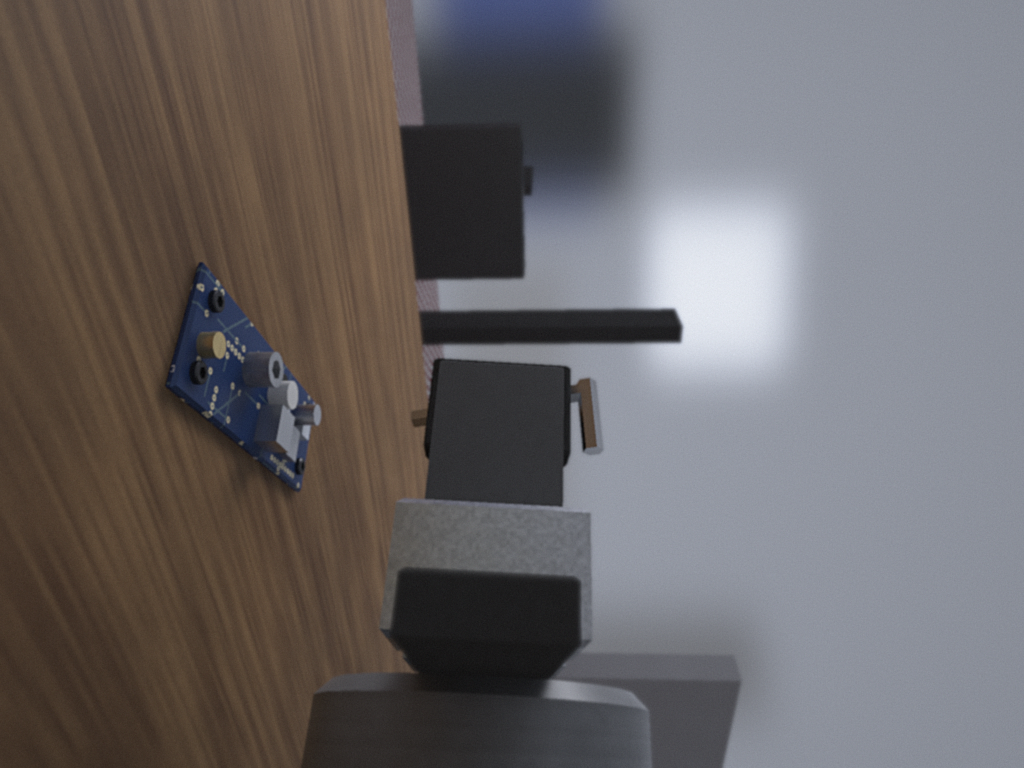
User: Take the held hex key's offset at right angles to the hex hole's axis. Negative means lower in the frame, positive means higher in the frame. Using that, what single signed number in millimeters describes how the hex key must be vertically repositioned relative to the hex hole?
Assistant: +10.8 mm
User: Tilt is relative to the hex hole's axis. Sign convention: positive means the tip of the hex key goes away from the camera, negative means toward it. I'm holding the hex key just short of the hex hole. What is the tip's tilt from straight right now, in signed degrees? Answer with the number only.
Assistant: 10
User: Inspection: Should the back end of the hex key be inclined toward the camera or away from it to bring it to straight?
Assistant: The back end should be inclined 10° away from the camera.
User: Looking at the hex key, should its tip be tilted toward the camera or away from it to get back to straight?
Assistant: toward
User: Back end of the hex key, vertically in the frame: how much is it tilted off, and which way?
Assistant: 9°, up
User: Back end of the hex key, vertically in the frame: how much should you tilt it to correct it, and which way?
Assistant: 9°, down
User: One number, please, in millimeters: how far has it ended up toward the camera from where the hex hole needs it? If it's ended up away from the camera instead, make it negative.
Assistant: +4.4 mm
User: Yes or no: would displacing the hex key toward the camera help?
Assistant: No
